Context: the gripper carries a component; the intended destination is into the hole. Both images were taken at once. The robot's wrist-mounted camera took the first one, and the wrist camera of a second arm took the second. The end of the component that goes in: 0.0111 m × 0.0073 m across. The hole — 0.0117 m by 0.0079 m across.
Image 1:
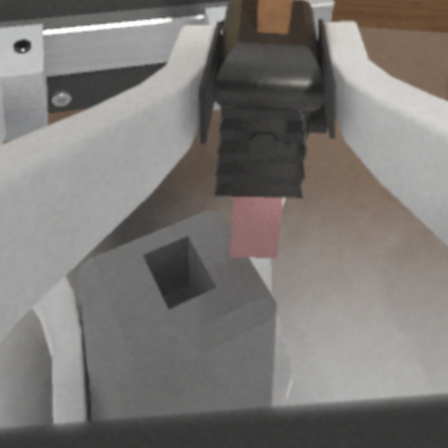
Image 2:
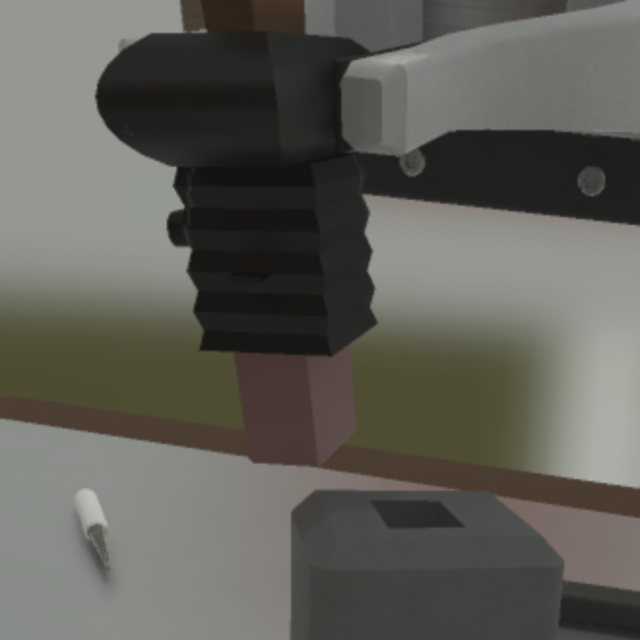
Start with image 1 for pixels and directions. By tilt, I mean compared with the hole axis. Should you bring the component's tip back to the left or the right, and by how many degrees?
The right, 3°

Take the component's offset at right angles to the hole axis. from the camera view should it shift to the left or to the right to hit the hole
to the left

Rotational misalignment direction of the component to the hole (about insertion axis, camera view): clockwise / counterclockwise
clockwise

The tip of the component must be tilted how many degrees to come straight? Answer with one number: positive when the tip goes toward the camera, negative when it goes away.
-11°
